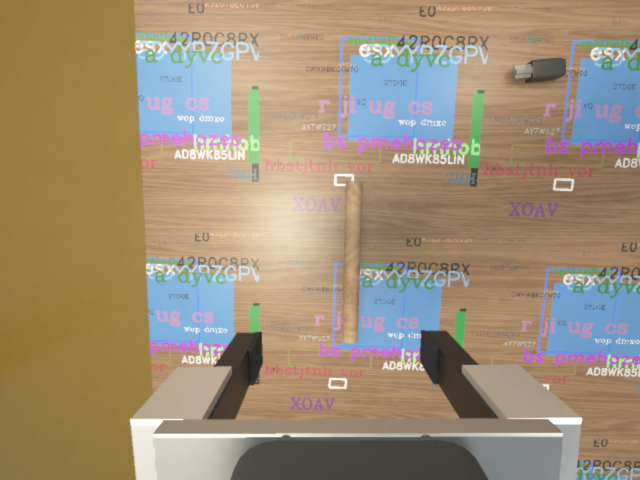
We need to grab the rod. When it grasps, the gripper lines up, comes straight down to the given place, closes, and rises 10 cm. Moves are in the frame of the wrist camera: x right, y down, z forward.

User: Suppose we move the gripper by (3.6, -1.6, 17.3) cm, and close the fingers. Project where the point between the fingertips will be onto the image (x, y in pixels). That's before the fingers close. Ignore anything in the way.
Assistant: (363, 273)

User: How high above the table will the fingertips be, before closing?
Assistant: 0.3 cm

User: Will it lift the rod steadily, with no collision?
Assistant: Yes.
